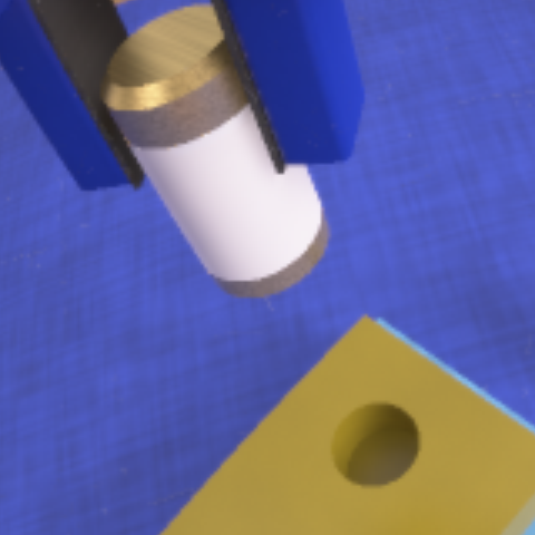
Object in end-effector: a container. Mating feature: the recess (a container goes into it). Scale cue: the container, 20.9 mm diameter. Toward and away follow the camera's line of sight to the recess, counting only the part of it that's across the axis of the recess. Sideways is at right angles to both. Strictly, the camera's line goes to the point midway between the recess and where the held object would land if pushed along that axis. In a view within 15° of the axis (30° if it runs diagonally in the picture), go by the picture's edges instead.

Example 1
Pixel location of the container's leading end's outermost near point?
(288, 286)
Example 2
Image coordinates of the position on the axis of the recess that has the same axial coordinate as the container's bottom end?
(278, 254)
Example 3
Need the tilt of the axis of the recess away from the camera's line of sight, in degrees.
27
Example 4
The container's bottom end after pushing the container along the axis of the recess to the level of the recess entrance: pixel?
(370, 442)
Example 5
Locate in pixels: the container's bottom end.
(272, 253)
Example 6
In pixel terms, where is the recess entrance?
(375, 443)
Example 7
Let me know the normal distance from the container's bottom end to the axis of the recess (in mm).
1.3
